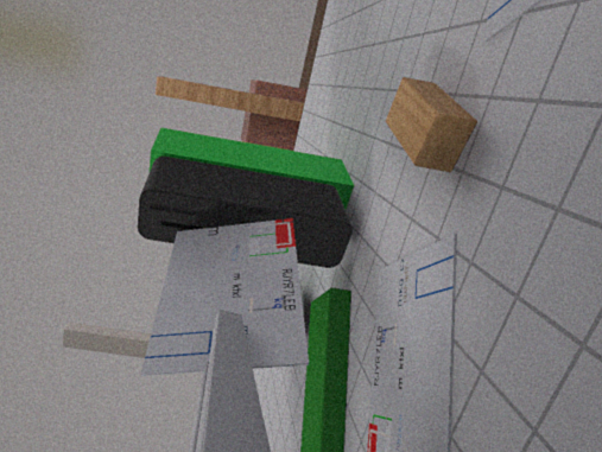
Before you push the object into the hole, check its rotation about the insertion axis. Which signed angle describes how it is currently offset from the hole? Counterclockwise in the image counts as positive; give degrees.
+19°
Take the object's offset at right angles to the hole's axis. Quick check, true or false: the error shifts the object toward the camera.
True
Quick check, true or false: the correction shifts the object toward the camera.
False
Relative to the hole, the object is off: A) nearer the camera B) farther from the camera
A
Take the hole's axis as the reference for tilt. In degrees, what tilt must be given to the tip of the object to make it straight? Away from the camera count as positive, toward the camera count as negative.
+3°
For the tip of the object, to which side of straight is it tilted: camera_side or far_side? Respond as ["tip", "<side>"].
["tip", "camera_side"]
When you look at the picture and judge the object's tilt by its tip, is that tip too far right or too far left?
The tip is too far right.
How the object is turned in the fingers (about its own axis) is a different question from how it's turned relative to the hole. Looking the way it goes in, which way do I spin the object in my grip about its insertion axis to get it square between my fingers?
Clockwise
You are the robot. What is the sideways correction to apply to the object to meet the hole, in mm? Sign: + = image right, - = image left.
-6 mm
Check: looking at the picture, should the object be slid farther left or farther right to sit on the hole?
Farther left
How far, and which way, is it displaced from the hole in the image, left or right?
6 mm right
